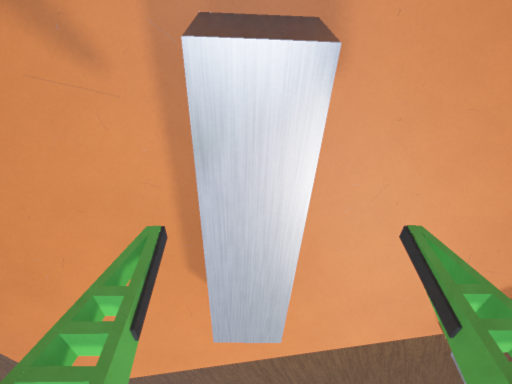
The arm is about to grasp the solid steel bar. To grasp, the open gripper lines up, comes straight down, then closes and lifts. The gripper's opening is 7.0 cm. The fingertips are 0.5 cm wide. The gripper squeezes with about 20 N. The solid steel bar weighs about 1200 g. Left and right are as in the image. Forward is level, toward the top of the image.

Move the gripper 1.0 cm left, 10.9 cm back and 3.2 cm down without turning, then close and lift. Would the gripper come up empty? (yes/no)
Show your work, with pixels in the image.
Open fingertips: [194, 317] and [310, 316]
Their height above the table: 1.0 cm
Way in: clear.
Between the pads: nothing. They close 0.8 cm to the side of it.
Answer: yes
